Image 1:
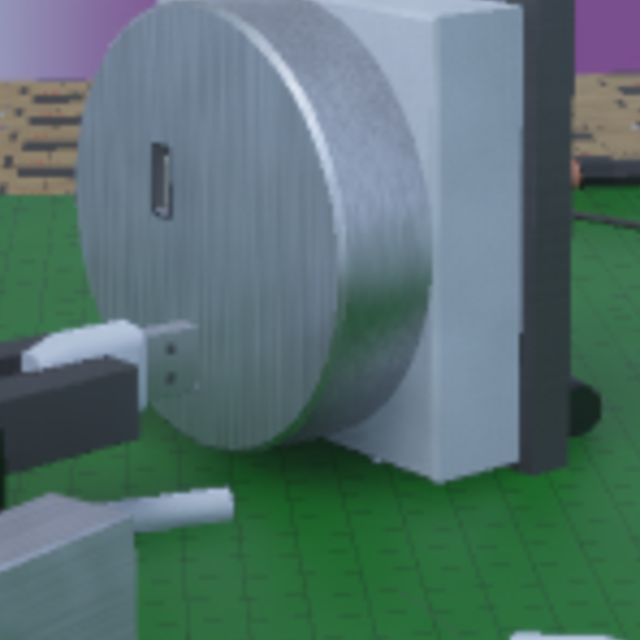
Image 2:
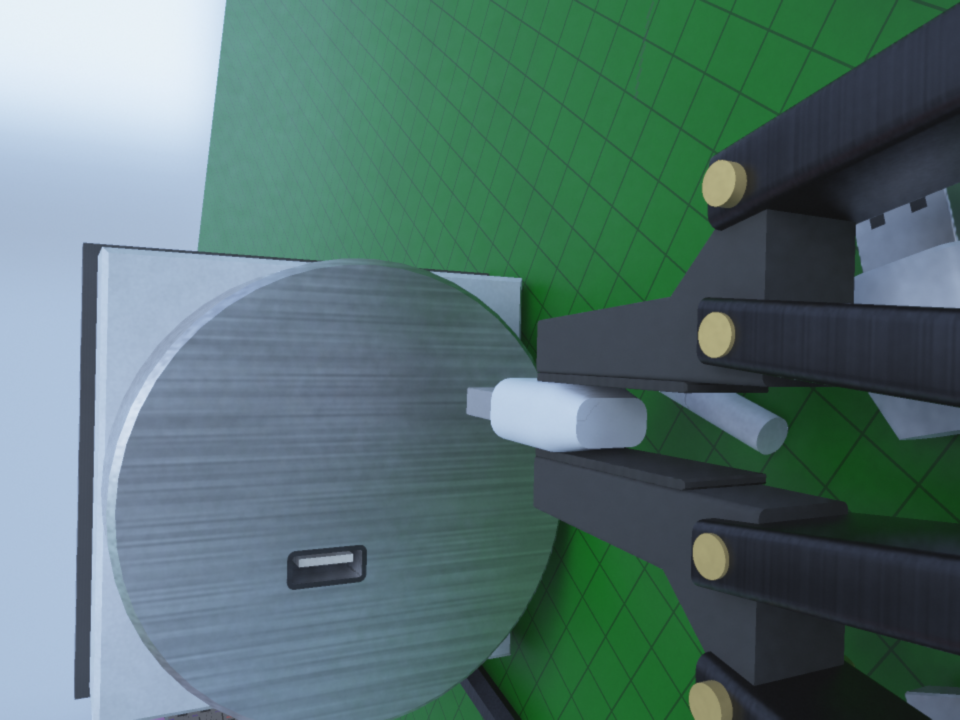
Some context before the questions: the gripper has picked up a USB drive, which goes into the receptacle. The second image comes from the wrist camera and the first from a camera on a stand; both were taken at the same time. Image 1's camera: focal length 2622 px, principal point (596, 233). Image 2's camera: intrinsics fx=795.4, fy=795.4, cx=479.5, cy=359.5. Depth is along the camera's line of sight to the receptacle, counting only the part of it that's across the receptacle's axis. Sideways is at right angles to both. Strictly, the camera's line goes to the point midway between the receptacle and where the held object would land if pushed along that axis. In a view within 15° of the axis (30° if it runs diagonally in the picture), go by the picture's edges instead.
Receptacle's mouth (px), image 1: (161, 181)
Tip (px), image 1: (190, 355)
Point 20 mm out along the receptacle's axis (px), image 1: (69, 195)
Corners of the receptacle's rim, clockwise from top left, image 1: (153, 146), (168, 150), (169, 215), (154, 211)
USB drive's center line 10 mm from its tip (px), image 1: (142, 365)
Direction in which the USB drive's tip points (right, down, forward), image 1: [0.73, -0.14, 0.66]
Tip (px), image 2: (497, 400)
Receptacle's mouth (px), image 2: (327, 566)
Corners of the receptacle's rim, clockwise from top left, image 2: (292, 556), (362, 549), (361, 576), (291, 584)
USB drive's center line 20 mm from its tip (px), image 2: (563, 413)
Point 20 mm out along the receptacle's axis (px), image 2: (366, 601)
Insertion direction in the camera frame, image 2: [-0.46, -0.03, 0.89]
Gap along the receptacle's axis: 15 mm
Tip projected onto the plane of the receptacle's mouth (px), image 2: (459, 394)
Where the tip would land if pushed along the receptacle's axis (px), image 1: (259, 340)

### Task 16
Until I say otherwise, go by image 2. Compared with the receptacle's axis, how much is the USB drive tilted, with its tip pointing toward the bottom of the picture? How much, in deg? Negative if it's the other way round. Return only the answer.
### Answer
-1.0

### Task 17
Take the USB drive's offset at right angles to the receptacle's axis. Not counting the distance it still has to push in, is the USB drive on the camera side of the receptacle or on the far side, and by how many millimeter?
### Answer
On the far side, 10 mm.

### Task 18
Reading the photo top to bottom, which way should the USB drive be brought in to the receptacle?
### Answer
Toward the bottom

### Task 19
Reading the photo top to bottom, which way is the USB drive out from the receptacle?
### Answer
Toward the top

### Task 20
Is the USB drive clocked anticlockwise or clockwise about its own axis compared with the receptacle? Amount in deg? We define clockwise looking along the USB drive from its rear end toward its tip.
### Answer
0.0 deg

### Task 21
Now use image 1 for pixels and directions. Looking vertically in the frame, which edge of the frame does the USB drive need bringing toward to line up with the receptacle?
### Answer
The top edge

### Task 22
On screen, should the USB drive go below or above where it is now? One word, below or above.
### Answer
above
